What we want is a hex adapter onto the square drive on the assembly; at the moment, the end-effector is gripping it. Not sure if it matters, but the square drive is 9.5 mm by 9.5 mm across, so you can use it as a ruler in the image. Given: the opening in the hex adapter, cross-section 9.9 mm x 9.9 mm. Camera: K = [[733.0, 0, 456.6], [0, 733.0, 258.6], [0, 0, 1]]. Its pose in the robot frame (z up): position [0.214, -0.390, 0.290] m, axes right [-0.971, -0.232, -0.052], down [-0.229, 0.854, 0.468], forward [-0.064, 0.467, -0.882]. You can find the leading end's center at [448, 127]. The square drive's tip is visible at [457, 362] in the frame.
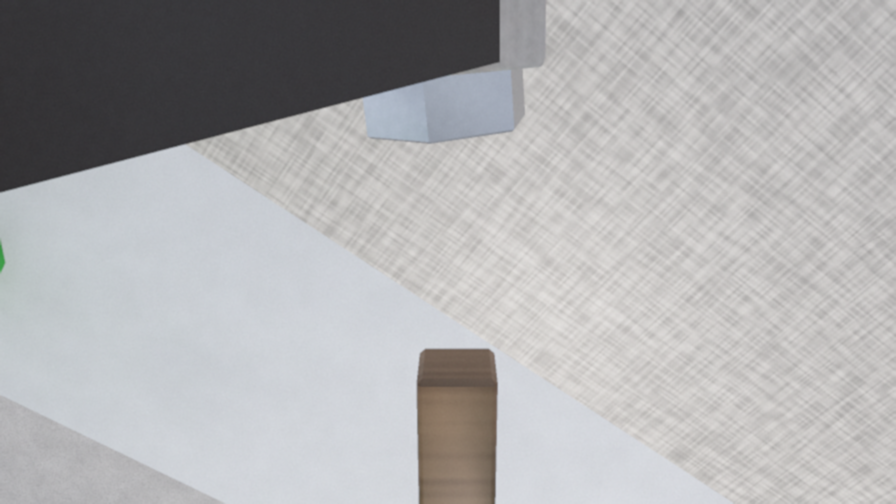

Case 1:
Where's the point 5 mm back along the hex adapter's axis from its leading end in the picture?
[445, 87]

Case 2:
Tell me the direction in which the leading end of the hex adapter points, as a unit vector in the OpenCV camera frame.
[0.09, 0.94, 0.34]

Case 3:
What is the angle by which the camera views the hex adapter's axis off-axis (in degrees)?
80

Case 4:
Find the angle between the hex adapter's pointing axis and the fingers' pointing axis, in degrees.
87

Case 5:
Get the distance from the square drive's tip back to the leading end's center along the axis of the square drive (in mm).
27

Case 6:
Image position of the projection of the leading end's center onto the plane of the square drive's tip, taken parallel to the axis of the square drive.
[449, 321]

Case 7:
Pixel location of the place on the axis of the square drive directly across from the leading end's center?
[457, 144]

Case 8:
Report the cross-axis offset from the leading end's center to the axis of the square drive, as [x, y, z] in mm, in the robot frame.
[-1.1, -2.5, 12.5]

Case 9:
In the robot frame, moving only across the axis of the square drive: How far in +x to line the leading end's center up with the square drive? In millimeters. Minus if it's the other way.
-1

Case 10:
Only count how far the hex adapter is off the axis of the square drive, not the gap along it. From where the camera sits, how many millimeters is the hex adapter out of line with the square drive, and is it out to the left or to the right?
1 mm, to the left

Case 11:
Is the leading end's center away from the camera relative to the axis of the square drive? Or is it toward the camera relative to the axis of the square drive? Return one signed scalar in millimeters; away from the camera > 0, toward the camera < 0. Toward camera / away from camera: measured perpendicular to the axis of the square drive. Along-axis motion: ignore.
13

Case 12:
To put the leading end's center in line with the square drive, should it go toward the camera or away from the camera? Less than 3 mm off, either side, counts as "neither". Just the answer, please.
Toward

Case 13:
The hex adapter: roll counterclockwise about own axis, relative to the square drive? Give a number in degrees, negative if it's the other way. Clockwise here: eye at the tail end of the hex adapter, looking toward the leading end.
18

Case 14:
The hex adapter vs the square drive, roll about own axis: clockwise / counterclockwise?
Counterclockwise

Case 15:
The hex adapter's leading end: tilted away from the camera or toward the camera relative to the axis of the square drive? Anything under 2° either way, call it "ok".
ok

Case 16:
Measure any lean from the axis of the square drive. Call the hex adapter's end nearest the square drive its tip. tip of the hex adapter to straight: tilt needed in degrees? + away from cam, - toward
-2°

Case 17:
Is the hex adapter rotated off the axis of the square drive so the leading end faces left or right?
Right

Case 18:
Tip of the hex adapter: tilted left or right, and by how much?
Right by 5°

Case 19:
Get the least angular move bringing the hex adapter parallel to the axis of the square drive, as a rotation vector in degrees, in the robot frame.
[2, 1, -5]
